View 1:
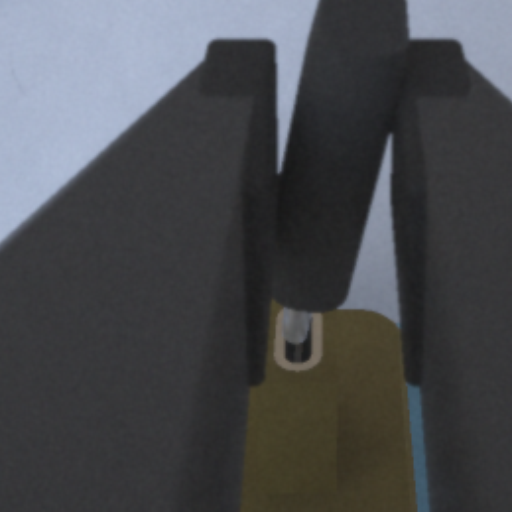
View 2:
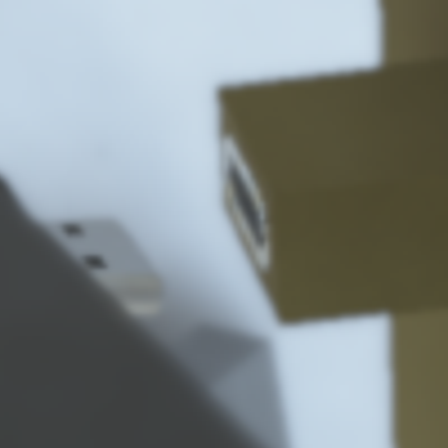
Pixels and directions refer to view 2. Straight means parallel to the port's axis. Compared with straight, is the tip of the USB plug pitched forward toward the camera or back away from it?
The tip is pitched back away from the camera.
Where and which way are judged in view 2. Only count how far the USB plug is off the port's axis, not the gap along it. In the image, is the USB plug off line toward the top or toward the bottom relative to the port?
Toward the bottom
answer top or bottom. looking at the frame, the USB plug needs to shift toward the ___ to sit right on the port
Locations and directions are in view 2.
top
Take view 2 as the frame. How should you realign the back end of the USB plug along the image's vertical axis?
Tilt it down
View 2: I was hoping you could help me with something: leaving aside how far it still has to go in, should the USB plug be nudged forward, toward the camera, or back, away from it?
back
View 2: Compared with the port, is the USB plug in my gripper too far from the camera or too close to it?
It's too close to the camera.
